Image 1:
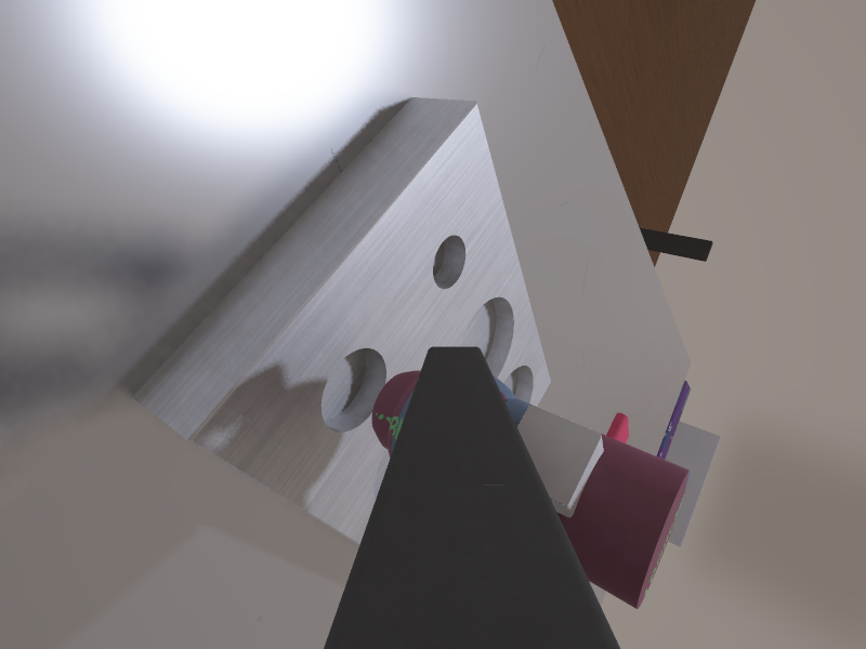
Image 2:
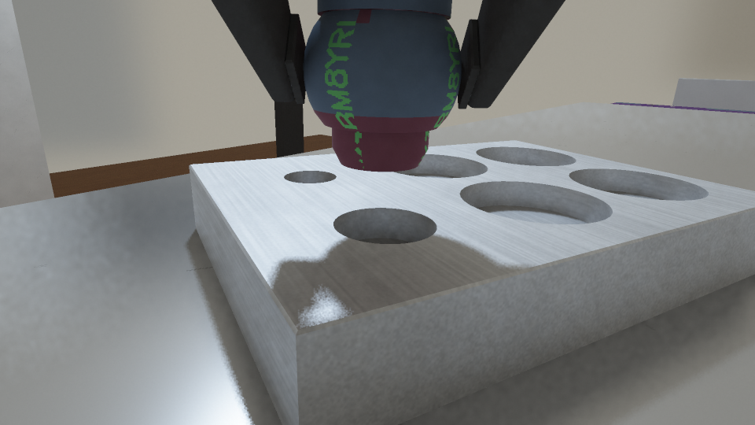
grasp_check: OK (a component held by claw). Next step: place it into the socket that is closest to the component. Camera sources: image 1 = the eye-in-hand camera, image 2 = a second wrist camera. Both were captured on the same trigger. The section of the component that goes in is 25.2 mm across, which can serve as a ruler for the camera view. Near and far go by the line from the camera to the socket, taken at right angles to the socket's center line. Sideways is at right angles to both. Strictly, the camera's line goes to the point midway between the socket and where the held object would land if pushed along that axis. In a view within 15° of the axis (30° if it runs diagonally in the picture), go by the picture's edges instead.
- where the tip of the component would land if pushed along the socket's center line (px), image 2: [377, 223]
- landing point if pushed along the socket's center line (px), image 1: [355, 384]
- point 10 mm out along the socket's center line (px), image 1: [378, 401]
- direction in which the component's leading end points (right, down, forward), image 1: [-0.79, -0.29, 0.54]
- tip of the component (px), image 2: [379, 162]
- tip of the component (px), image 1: [395, 404]
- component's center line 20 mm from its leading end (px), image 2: [381, 84]
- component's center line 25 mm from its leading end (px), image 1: [463, 438]
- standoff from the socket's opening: 17 mm
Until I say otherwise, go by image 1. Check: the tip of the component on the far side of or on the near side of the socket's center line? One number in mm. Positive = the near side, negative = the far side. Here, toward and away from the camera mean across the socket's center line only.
+1
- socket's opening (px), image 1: [355, 390]
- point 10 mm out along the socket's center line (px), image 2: [386, 189]
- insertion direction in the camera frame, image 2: [-0.03, 0.95, 0.32]
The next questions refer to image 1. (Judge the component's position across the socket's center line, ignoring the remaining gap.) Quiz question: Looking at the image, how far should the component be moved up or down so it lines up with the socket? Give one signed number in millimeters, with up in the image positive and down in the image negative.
-2 mm
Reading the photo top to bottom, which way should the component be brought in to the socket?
Toward the bottom
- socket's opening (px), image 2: [385, 224]
